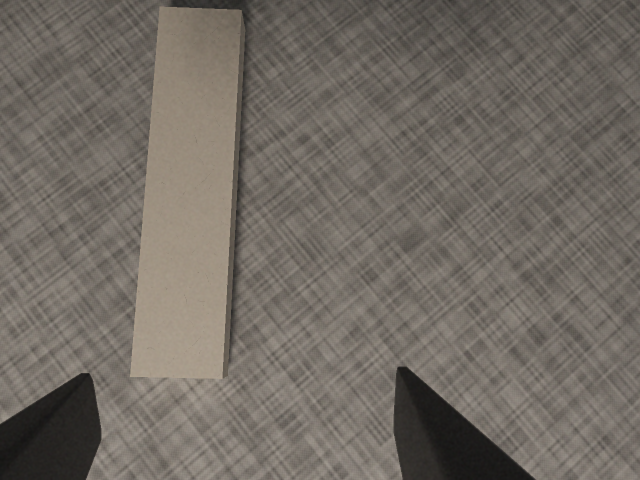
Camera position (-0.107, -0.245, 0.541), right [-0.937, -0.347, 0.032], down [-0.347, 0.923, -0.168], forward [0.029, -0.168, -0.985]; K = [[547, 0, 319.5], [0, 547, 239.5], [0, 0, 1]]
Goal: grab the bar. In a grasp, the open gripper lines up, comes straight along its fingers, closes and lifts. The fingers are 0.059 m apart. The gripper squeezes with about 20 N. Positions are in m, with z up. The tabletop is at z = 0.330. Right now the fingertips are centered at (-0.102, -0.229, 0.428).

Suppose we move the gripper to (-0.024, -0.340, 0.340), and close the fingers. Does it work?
Yes.

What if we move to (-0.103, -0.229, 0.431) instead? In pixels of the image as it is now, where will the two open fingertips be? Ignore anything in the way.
(96, 409) and (402, 402)

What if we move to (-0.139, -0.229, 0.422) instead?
(275, 466) and (557, 458)

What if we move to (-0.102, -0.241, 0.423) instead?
(130, 344) and (409, 339)
